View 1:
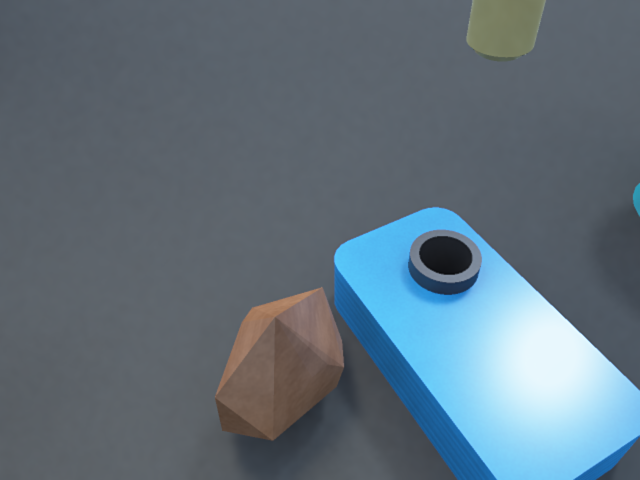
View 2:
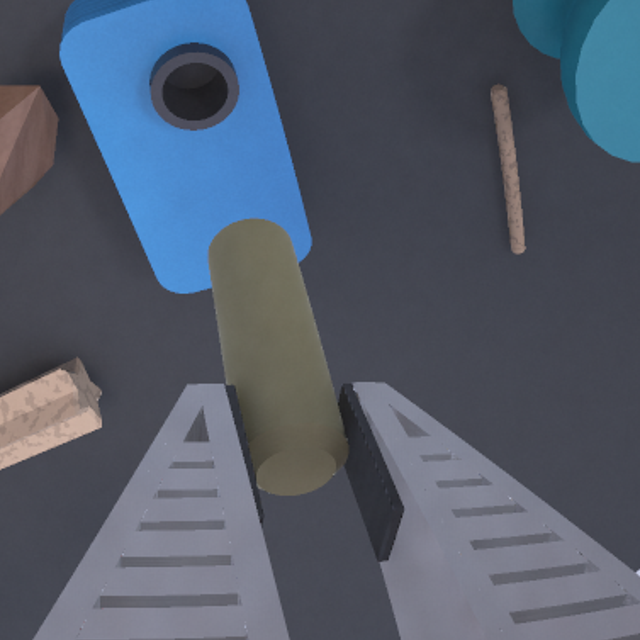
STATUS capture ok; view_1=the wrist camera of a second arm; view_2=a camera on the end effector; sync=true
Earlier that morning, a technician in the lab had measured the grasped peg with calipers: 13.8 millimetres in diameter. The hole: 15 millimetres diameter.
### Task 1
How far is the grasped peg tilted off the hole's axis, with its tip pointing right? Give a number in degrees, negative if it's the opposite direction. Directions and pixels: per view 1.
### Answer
0
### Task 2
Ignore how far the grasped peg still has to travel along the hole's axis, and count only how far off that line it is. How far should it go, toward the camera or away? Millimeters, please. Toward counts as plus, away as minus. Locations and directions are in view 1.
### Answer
+4.3 mm
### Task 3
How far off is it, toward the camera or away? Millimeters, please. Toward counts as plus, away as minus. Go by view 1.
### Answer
-4.3 mm
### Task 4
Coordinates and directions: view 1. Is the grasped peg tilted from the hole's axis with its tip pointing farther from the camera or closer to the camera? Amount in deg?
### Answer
closer, 1°
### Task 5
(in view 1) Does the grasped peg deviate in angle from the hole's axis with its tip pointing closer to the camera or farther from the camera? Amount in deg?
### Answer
closer, 1°
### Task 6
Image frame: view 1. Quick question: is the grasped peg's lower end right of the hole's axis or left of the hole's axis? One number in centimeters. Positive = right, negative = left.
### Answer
+0.20
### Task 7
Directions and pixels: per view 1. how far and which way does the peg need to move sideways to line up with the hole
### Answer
2.0 mm left
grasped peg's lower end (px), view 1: (498,50)
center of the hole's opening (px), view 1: (445,254)
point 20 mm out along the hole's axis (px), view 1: (456,202)
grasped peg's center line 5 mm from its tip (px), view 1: (502,27)
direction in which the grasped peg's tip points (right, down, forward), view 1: [0.02, 0.71, 0.71]
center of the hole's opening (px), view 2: (195,92)
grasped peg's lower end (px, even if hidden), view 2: (248,246)
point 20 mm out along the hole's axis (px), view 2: (203,135)
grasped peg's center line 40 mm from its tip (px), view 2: (289,439)
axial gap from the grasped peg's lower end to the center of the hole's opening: 6.07 cm
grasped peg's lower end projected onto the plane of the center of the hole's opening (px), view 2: (212,81)
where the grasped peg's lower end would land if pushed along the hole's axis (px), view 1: (454,245)
